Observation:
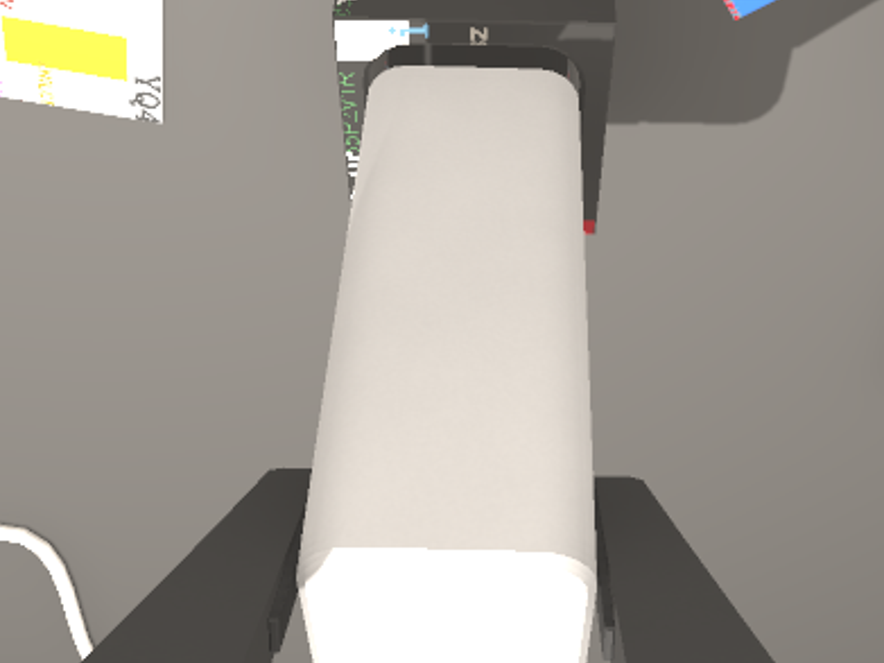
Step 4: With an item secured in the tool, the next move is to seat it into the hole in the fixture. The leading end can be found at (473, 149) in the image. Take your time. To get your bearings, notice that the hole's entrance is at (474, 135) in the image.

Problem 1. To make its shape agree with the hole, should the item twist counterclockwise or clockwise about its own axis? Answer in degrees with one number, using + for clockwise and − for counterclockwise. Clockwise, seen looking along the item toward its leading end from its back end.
0.0
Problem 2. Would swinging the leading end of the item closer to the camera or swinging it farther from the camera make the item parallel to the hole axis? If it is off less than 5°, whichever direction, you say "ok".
ok
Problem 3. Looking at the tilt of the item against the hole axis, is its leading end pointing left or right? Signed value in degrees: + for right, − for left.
0.7
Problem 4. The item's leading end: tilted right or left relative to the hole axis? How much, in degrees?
right, 0.7°
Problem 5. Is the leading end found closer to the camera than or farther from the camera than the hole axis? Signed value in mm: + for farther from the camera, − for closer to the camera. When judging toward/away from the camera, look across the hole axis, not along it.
1.0
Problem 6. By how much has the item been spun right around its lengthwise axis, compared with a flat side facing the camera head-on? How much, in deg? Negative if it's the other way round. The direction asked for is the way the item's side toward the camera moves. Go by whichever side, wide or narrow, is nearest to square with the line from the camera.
-2.4
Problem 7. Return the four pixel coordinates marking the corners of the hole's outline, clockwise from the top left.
(365, 46), (582, 50), (569, 214), (378, 211)
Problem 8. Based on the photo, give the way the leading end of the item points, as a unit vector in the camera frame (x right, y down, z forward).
[0.02, -0.75, 0.66]
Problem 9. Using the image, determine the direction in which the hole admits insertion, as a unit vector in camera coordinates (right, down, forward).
[0.01, -0.75, 0.66]
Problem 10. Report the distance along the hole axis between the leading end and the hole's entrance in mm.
2.5 mm
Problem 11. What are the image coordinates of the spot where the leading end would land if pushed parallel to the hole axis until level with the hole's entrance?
(473, 140)
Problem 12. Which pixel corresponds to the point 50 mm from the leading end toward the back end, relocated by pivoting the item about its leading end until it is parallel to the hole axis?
(466, 355)
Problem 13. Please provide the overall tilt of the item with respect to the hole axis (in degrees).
0.7°
